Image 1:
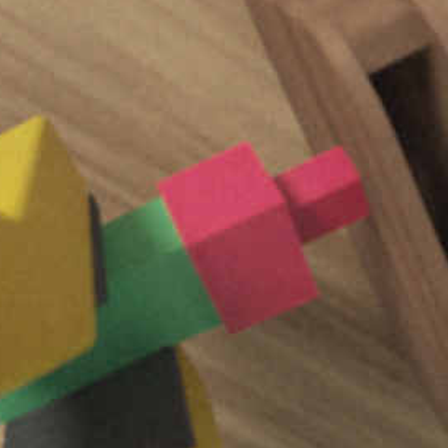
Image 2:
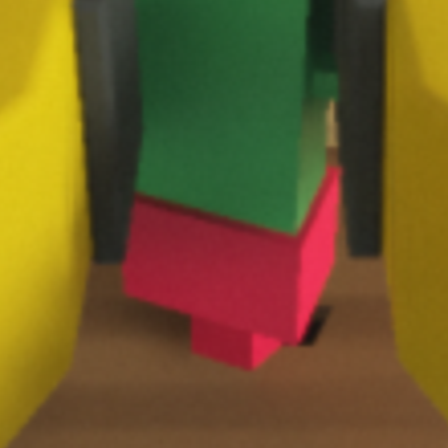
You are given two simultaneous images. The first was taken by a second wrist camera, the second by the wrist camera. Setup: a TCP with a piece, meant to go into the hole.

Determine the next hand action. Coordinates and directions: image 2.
Roll the piece 20 deg counterclockwise, as seen from its rear end. Move the piece 4.2 mm right and 2.9 mm to the far side. Then slide it straight in.

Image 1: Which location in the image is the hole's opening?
(337, 138)

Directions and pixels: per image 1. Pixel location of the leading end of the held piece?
(357, 185)

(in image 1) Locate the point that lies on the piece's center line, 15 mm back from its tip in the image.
(217, 250)

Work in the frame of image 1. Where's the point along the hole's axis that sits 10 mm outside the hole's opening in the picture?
(244, 182)

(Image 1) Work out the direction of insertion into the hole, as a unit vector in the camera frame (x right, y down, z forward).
[0.88, -0.44, -0.15]

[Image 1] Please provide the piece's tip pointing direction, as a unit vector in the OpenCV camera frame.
[0.90, -0.43, -0.11]

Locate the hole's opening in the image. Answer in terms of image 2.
(278, 325)

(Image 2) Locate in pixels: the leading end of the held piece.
(228, 347)

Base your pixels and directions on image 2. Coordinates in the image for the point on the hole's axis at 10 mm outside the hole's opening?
(278, 233)

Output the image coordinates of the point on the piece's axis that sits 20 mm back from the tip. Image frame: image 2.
(232, 158)

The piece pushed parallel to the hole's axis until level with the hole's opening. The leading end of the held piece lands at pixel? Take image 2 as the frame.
(228, 351)

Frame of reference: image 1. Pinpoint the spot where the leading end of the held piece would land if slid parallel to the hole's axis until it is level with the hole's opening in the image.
(361, 183)
